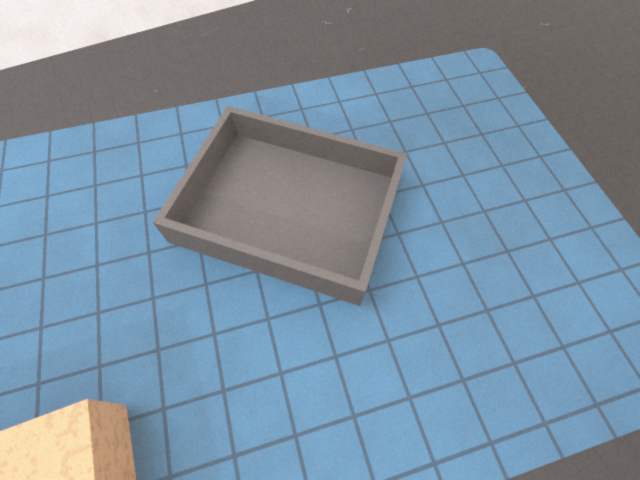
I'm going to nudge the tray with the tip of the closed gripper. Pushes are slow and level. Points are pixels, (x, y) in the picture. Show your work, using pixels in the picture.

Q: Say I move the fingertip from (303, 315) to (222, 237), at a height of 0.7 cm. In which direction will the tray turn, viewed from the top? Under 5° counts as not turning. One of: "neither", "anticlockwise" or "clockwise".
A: Center of mass: (288, 201)
Looking along the push, its line passes 3.9 cm left of the center of mass.
Pushing on the left turns it clockwise.
Answer: clockwise
